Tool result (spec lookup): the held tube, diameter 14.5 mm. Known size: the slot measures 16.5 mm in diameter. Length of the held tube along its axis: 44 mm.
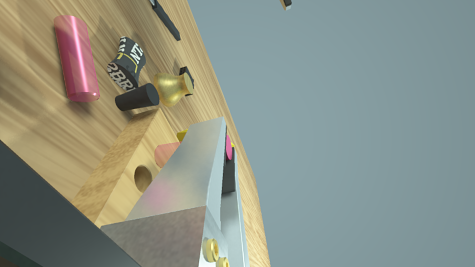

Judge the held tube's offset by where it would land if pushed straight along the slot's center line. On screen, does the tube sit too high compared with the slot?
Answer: Yes
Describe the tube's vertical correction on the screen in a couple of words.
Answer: Move it down
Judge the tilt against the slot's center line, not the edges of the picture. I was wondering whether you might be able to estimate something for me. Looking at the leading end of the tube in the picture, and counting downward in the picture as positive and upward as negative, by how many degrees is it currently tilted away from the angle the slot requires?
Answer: -5°
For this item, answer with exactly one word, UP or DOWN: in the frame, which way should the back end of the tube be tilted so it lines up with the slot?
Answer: UP
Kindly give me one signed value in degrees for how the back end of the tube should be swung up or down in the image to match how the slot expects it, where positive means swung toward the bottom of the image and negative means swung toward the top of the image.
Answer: -5°
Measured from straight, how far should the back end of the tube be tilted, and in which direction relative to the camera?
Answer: 3°, away from the camera
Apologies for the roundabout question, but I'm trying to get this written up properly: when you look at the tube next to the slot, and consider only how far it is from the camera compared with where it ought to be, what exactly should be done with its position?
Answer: Move it closer to the camera
